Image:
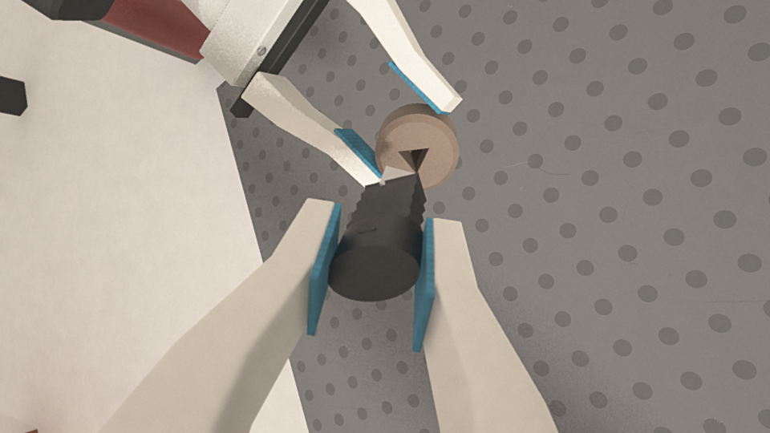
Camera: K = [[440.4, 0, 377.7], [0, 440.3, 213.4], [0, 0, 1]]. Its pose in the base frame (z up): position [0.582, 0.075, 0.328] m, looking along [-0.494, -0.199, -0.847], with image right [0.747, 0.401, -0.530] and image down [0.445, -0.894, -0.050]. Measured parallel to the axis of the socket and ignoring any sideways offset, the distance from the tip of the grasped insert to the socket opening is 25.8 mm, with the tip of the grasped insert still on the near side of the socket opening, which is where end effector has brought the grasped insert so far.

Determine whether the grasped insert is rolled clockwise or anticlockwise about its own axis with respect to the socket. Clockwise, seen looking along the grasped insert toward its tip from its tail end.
clockwise
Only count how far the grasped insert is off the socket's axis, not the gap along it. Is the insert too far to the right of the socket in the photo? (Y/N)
N
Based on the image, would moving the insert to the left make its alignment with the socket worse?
Yes
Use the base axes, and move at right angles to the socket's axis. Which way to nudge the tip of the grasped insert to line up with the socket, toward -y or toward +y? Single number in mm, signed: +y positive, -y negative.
-1
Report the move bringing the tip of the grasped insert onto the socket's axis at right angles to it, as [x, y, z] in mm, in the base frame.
[4.4, -1.5, -4.1]
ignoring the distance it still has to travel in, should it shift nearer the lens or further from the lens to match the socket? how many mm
further from the lens, 4 mm
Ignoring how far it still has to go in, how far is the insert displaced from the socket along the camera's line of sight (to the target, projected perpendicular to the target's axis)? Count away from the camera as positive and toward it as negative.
-4 mm
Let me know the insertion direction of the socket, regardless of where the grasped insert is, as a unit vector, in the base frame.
[-0.58, 0.34, -0.74]
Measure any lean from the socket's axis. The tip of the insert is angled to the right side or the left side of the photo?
It is angled to the right side.
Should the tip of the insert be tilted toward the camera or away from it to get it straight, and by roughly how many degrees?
Toward the camera, 4.8°
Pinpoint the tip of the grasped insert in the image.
(400, 178)
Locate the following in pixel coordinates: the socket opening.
(414, 158)
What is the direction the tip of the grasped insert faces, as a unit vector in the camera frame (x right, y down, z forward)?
[0.15, -0.45, 0.88]
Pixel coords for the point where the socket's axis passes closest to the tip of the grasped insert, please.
(412, 187)
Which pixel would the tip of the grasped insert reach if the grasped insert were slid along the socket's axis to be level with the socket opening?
(403, 149)
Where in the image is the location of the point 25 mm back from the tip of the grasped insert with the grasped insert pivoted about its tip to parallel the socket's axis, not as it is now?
(395, 214)
